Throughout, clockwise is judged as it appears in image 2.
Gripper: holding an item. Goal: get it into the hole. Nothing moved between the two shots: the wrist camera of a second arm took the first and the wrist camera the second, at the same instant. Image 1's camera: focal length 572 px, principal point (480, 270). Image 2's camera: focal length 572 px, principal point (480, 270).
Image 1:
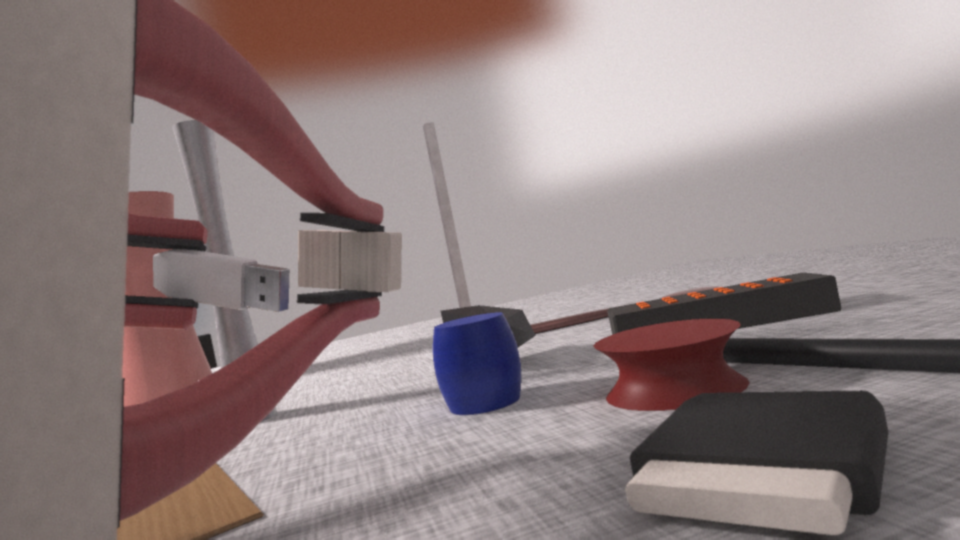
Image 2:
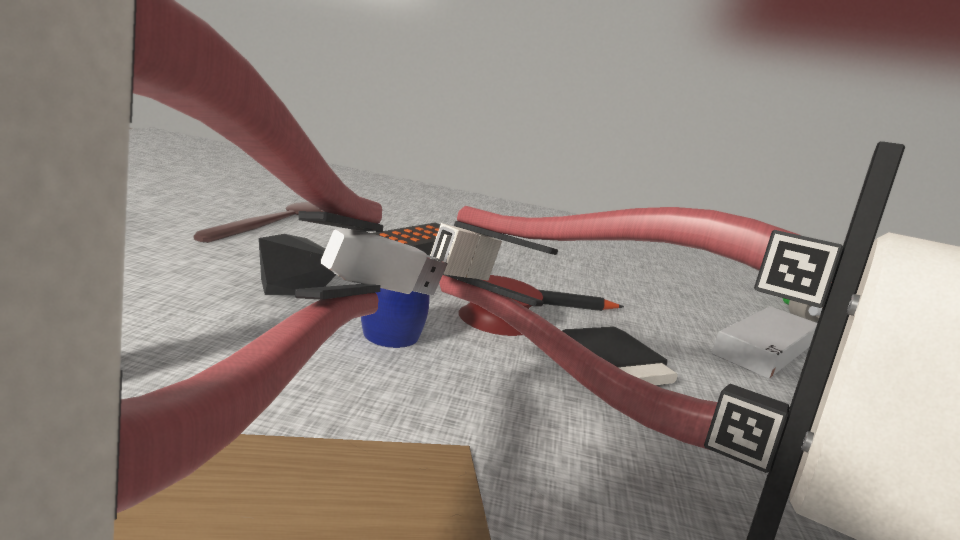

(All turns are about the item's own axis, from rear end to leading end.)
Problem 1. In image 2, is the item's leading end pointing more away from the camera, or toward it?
Away
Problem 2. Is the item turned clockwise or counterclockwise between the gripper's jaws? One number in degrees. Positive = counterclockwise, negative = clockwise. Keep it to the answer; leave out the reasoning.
-20
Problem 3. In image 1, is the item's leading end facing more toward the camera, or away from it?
Toward
